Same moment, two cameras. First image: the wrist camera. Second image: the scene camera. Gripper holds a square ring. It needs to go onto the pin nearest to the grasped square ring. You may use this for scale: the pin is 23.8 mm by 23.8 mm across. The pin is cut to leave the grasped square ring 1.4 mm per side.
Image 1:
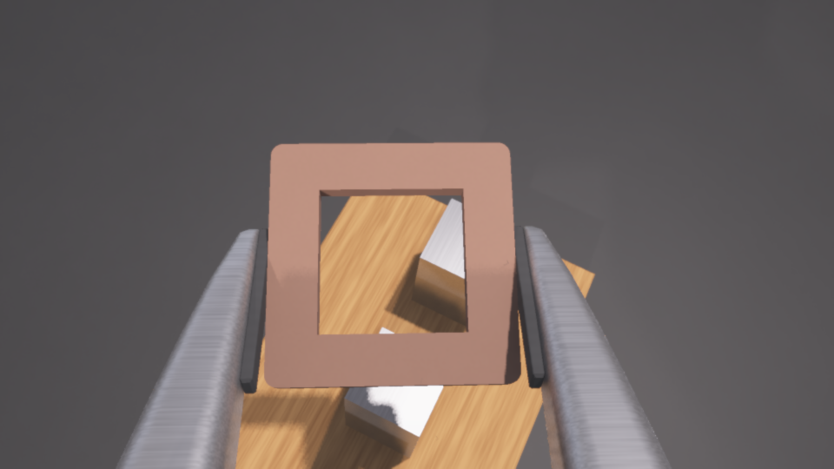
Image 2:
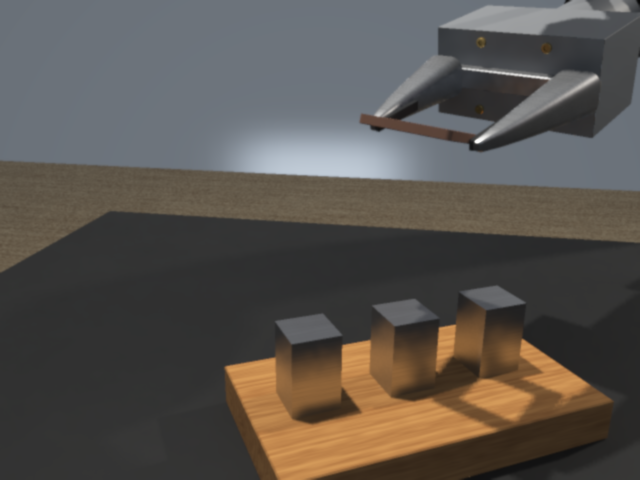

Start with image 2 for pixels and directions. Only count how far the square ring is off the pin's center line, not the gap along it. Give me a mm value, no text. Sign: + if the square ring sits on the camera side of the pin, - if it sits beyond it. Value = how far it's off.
3.2
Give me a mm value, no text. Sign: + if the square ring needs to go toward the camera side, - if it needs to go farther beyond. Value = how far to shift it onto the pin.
-3.2
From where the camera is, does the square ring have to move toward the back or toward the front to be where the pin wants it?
back
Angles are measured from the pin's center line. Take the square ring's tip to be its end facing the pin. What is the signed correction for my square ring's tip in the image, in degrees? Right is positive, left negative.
9°
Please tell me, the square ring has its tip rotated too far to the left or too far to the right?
Too far to the left.
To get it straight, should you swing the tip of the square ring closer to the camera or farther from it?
farther
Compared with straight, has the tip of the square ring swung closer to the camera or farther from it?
closer
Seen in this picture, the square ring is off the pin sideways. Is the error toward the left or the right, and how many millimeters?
Toward the right, 5.7 mm
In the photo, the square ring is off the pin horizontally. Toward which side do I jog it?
The left side
